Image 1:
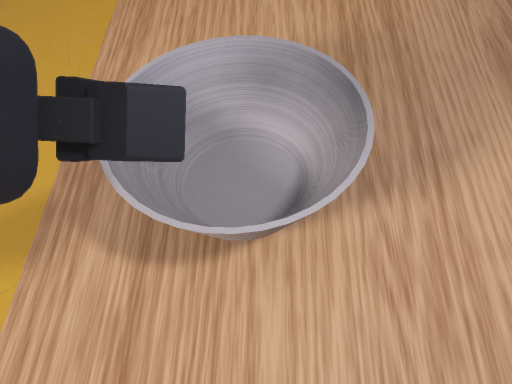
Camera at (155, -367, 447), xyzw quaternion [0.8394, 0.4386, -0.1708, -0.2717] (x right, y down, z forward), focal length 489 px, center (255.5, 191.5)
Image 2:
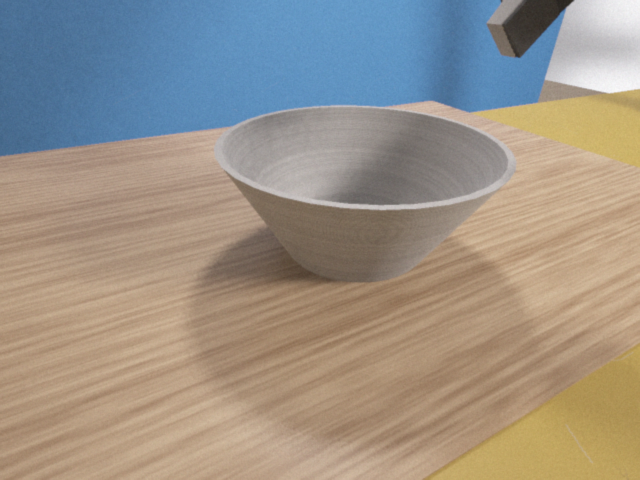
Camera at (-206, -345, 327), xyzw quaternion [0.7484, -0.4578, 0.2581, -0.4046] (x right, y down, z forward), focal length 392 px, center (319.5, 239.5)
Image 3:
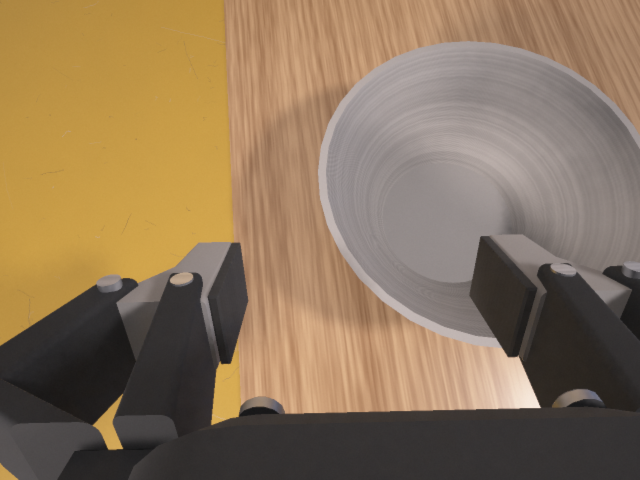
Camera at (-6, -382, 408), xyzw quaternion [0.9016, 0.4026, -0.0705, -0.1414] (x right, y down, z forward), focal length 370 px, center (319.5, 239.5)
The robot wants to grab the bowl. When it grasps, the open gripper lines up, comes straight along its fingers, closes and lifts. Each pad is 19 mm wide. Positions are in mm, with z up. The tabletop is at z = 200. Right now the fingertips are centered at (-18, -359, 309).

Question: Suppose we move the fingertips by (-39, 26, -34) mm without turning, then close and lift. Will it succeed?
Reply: No

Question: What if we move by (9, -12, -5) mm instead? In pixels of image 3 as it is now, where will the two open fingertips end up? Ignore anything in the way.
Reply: (233, 329) and (462, 323)

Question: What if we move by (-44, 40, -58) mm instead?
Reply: (279, 176) and (412, 173)

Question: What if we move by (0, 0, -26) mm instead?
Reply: (260, 289) and (445, 284)

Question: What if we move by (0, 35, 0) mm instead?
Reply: (338, 194) and (553, 188)
